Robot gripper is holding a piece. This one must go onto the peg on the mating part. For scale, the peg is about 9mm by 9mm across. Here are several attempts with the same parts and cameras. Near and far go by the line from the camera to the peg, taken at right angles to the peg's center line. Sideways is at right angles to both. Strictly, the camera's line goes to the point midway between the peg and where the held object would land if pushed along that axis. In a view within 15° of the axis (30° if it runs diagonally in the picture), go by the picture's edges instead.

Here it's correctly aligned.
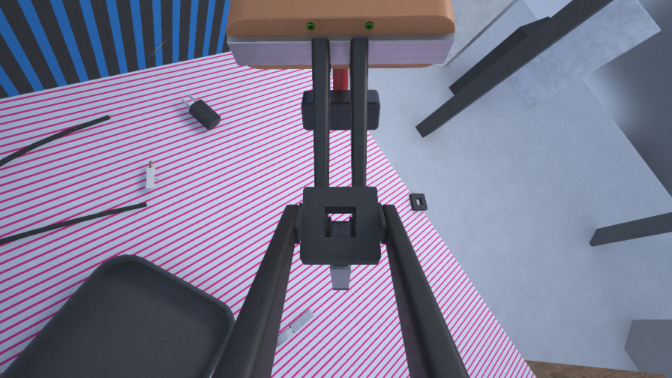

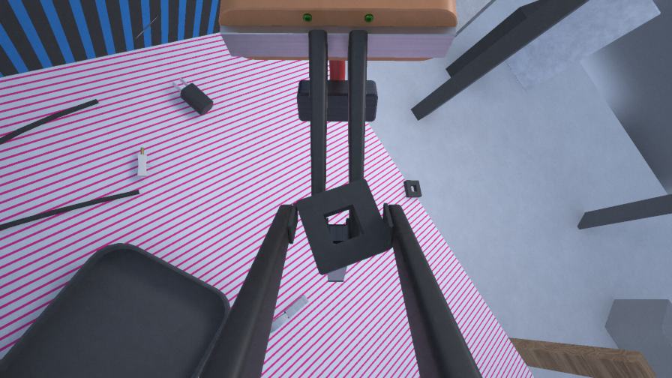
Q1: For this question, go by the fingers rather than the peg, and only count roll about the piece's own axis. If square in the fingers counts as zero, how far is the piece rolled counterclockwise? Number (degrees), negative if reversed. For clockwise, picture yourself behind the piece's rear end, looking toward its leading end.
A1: +20
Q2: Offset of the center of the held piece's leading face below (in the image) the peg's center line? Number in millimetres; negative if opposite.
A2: -2
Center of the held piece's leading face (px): (342, 227)
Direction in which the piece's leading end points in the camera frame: [-0.03, 0.31, 0.95]
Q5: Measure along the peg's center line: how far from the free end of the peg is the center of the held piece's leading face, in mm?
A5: Hard to tell from nearly end-on: probably 0 to 6 mm. A side view would settle it.

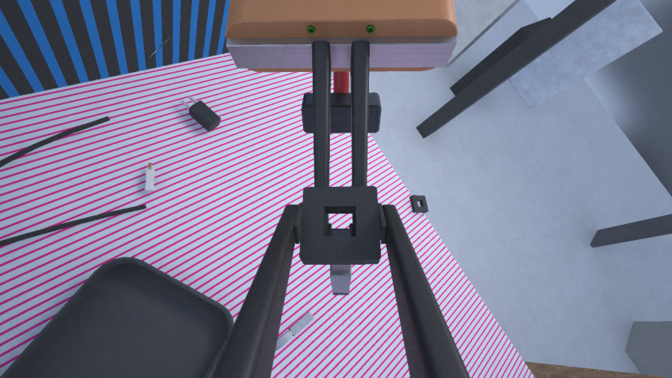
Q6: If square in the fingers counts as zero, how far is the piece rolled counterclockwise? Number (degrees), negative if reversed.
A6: 0
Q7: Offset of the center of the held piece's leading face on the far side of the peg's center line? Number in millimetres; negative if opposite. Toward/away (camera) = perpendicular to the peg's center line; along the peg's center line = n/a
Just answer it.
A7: +4
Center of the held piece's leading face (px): (340, 227)
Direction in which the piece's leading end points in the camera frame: [0.04, 0.46, 0.89]
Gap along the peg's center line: 2 mm

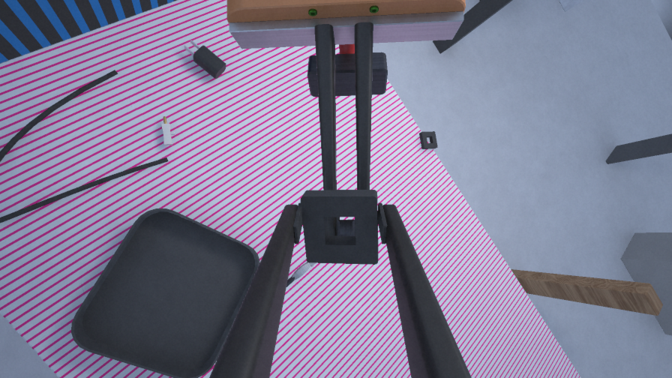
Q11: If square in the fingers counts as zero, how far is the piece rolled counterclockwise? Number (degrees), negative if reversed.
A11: +3
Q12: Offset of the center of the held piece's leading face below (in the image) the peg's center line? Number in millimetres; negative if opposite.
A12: -1
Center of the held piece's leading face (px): (342, 222)
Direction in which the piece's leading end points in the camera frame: [0.14, -0.33, 0.93]
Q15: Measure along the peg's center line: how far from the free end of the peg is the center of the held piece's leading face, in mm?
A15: Hard to tell from nearly end-on: probably 8 to 25 mm. A side view would settle it.

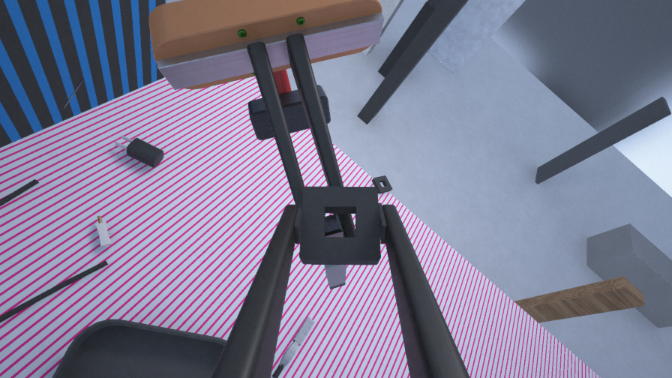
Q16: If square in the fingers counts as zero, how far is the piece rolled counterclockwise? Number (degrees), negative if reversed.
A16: 0
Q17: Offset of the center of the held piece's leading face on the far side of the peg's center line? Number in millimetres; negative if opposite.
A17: -2
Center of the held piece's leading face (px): (340, 227)
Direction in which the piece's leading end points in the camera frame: [0.02, 0.44, 0.90]
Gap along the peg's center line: 0 mm

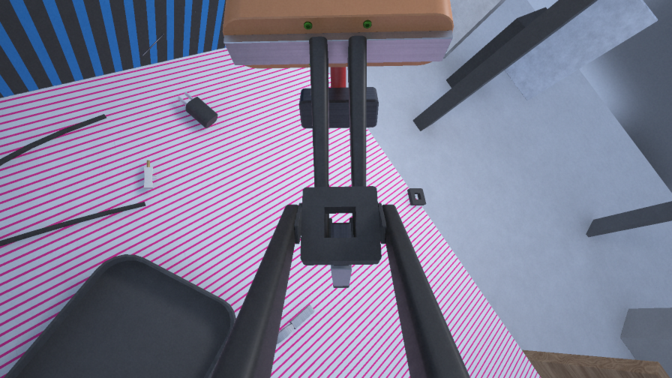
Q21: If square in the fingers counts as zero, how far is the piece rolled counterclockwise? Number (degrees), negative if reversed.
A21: +1
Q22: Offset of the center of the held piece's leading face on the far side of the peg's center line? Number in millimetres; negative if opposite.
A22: +1
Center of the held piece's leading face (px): (340, 227)
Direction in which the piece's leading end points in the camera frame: [0.02, 0.42, 0.91]
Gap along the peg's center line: 3 mm

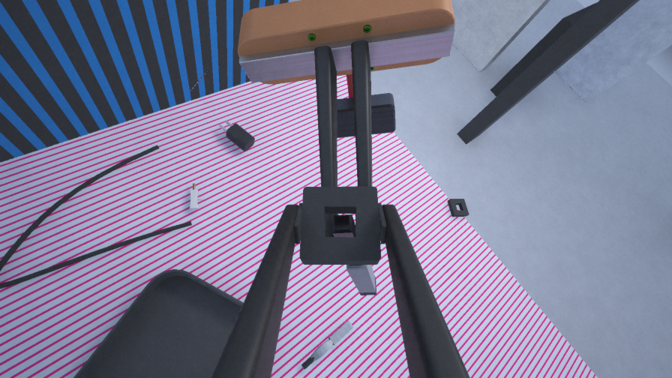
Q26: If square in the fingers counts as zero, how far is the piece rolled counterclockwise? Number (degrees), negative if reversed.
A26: 0
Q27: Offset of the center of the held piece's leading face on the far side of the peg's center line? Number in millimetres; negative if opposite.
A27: -3
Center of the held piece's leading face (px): (340, 227)
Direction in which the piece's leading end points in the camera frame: [0.02, 0.44, 0.90]
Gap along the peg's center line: 3 mm

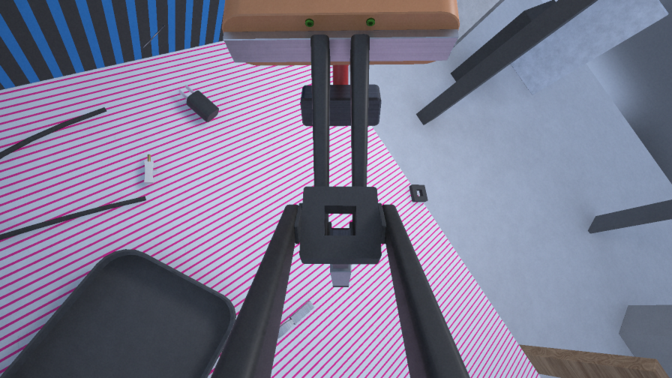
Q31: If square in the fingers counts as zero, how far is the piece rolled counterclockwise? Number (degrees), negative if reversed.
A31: 0
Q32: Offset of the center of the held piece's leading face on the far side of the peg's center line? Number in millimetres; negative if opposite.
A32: +4
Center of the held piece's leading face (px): (340, 227)
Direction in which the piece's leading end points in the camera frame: [0.00, 0.50, 0.87]
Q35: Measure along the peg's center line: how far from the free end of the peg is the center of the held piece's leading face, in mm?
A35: Hard to tell from nearly end-on: probably 0 to 7 mm. A side view would settle it.
